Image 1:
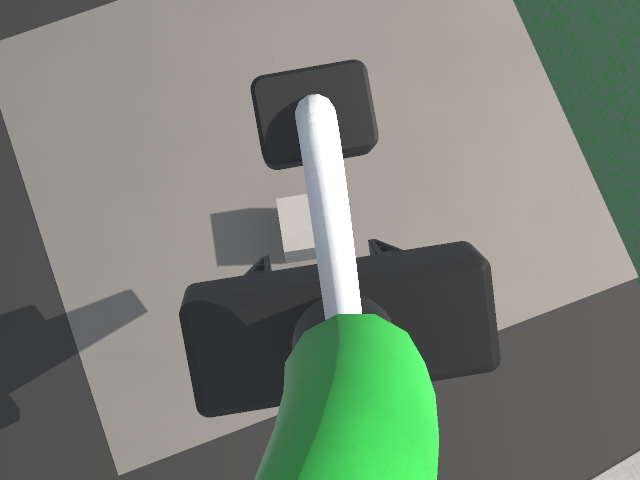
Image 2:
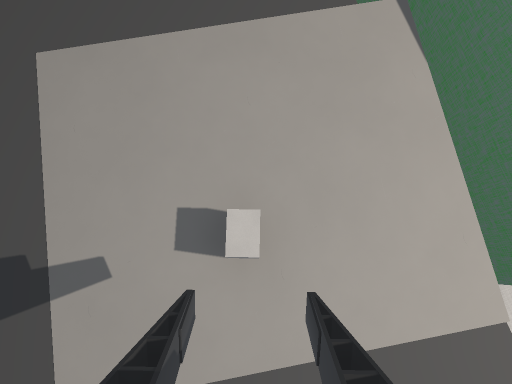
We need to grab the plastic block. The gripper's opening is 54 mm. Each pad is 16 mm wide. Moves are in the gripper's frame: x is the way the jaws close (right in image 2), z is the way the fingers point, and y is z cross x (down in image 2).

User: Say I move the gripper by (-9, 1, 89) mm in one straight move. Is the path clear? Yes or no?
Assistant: Yes

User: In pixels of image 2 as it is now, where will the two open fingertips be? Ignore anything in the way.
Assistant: (202, 239) and (275, 240)
